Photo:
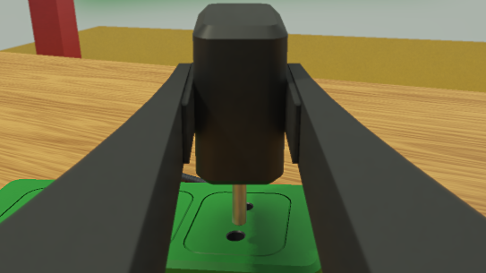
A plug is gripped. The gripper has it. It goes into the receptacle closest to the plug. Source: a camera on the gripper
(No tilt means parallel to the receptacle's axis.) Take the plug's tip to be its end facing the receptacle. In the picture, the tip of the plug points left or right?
left
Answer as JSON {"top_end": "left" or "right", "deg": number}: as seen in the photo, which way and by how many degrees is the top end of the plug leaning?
{"top_end": "right", "deg": 3.5}
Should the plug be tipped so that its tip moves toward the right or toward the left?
Its tip should move toward the right.
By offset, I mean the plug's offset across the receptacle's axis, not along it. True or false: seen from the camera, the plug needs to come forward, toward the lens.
False
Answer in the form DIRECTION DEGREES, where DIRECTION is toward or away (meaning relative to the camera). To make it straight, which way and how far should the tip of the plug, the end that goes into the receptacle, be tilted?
toward 3.0
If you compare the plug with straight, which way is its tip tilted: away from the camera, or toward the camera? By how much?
Away from the camera, 3.0 degrees
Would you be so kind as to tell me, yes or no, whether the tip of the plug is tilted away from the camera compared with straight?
Yes
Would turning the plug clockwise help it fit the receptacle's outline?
Yes.
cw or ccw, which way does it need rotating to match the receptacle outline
cw
